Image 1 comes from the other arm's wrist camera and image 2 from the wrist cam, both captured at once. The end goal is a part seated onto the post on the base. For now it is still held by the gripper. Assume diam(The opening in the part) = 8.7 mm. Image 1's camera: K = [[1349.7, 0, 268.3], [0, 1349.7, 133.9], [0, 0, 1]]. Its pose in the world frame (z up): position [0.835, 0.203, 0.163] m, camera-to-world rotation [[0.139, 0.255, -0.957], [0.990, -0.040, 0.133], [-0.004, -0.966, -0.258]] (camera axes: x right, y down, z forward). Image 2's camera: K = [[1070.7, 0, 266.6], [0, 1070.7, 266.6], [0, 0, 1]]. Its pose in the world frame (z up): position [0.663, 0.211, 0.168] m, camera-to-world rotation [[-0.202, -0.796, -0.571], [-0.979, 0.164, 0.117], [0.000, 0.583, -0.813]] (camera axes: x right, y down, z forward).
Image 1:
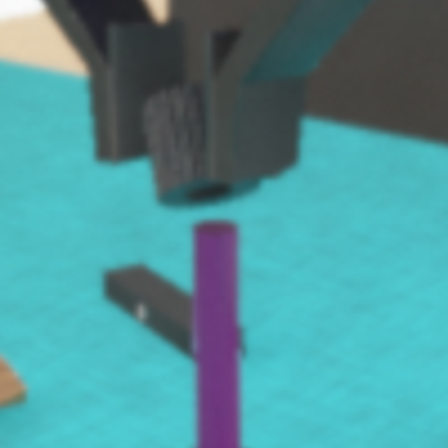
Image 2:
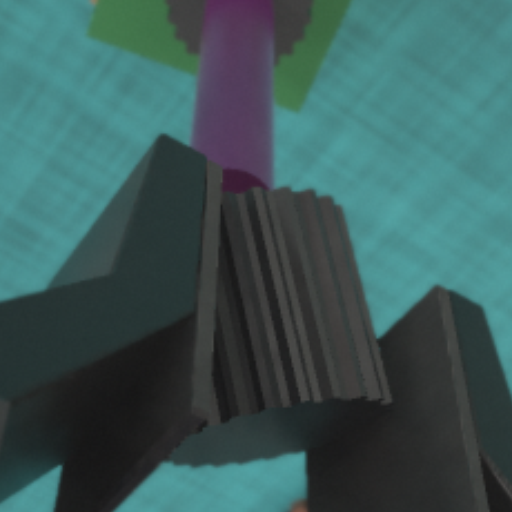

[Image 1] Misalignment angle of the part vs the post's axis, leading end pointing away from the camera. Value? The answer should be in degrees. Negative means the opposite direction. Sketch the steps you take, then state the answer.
If it were straight, the part would be seen about 73° from end-on
It's seen about 106° from end-on
Its tail end leans 106 - 73 = 33° away from the camera, so its leading end points toward the camera
Answer: -33
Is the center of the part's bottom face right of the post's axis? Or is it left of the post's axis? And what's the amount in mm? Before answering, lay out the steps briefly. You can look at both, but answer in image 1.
Leading end at x=209, y=192, post at x=215, y=226
Gap along the axis ≈ 6.6 mm
Pushed straight on, it lands at x=209, y=229
Its miss has a component of 5.6 px left
Scale that way ≈ 5.77 px/mm
Offset = 5.6 / 5.77 = 1.0 mm
Answer: left, 1.0 mm
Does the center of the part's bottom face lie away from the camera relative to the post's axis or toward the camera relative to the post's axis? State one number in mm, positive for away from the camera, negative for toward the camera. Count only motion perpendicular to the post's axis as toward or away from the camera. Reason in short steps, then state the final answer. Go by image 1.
Image 1: leading end at x=209, y=192, post at x=215, y=226
Image 2: leading end at x=235, y=238, post at x=228, y=209
Let g be the gap along the axis, d the offset away from image 1's camera, and s the offset to the right in image 1
s ≈ -1.0 mm
In image 1 it looks 5.8 mm out along the axis: 0.95 g + 0.32 d = 5.8
In image 2 it looks 2.4 mm out along the axis: 0.54 g + 0.83 d + 0.15 s = 2.4
Solving: g = 6.5 mm, d = -1.2 mm
Answer: -1.2
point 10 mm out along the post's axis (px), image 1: x=214, y=171
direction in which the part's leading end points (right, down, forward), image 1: [0.17, 0.93, -0.31]
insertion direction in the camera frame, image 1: [0.00, 0.97, 0.26]
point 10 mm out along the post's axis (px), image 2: x=224, y=275
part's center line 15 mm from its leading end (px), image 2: x=273, y=411
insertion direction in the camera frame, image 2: [0.00, -0.58, 0.81]
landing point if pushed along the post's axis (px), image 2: x=237, y=196
